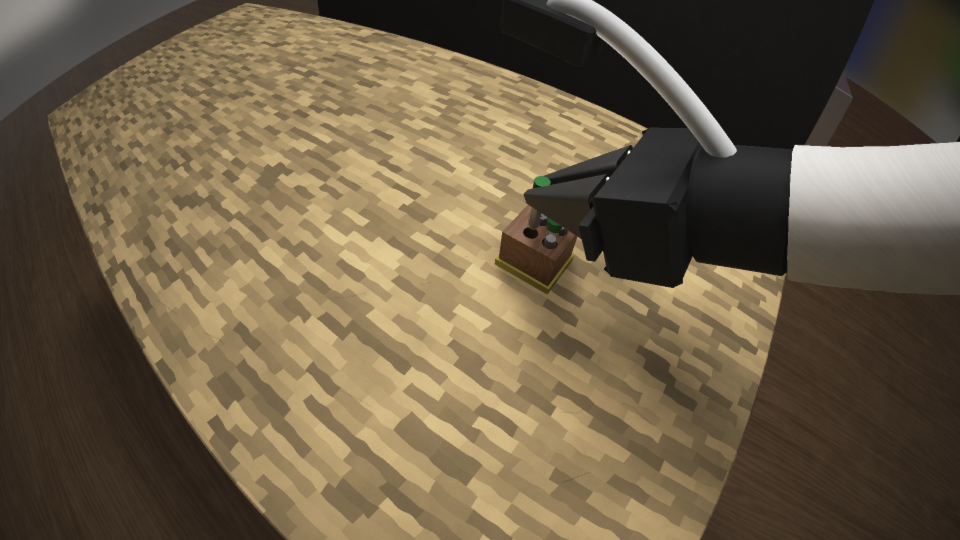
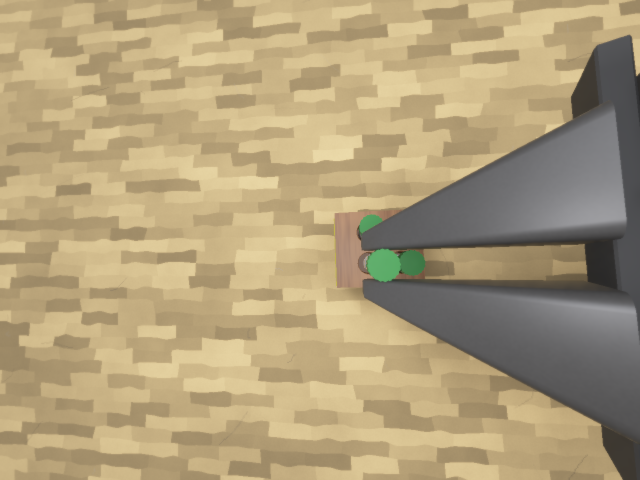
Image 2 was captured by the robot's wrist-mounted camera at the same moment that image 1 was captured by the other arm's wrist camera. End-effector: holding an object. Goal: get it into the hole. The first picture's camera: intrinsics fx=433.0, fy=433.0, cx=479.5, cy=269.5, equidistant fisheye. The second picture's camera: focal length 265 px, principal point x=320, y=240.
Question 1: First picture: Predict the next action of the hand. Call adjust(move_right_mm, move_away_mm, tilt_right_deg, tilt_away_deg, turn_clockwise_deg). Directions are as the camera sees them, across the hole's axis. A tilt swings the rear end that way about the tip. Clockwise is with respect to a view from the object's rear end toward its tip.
adjust(-0.8, 0.3, 0, 0, 0)
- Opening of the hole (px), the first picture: x=530, y=232
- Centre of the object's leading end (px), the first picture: x=533, y=225
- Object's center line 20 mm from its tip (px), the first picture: x=537, y=206
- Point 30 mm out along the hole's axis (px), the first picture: x=536, y=203
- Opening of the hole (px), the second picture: x=369, y=263
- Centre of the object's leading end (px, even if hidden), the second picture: x=372, y=263
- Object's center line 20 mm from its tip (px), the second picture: x=376, y=264
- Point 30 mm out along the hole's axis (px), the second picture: x=374, y=264
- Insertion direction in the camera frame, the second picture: [0.10, 0.07, 0.99]
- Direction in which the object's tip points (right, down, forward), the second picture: [0.10, 0.07, 0.99]
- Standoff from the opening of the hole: 8 mm
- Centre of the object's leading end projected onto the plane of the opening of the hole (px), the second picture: x=370, y=263
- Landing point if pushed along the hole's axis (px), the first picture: x=531, y=233
